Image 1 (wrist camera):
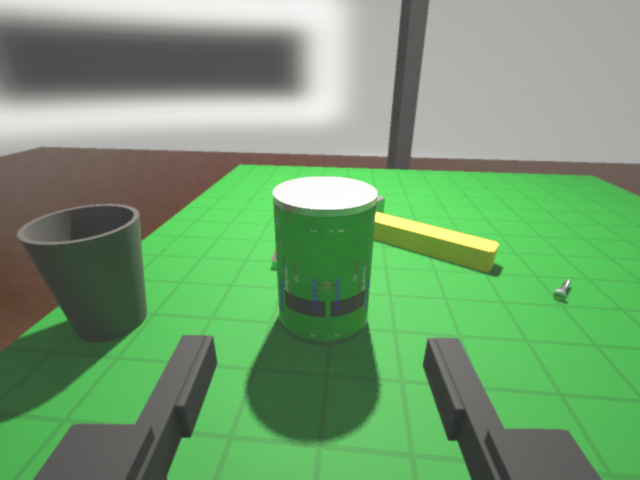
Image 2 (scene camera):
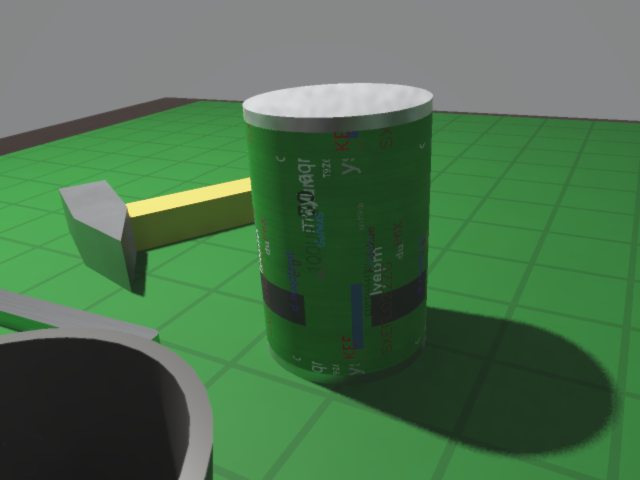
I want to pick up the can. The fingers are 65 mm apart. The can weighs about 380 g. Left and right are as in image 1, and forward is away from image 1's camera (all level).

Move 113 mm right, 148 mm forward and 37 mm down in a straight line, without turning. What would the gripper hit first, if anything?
Nothing
